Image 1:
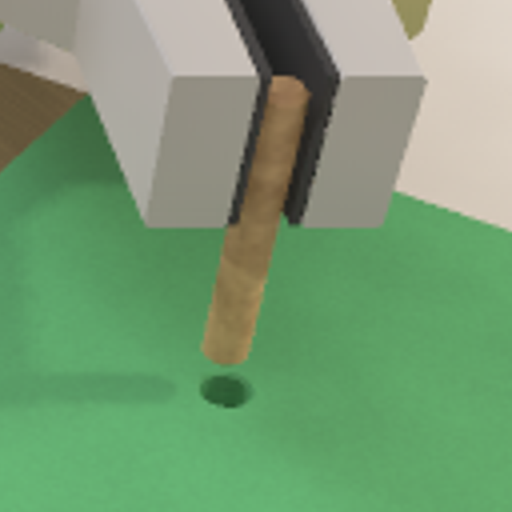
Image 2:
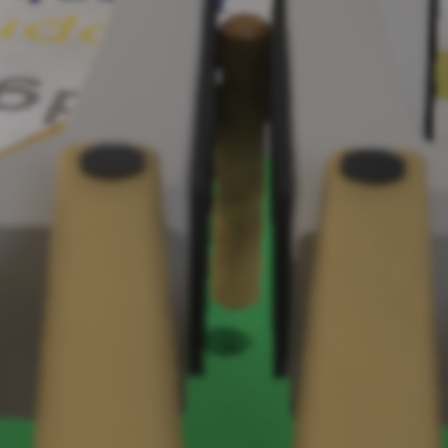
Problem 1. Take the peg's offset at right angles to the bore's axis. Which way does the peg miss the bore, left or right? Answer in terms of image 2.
right
